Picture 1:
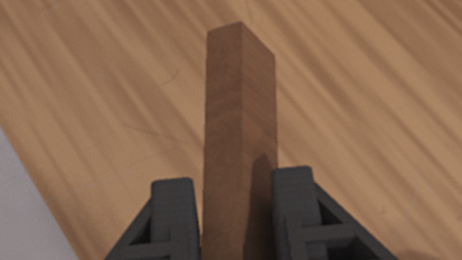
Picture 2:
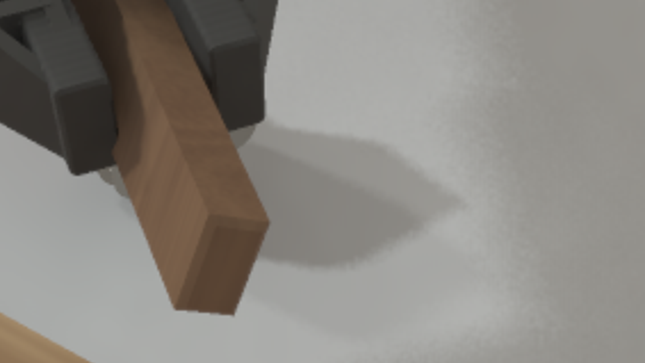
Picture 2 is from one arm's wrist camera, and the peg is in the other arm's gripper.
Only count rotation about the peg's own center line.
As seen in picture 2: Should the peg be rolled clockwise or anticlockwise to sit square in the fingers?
anticlockwise

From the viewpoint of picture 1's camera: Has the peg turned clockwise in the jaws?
no
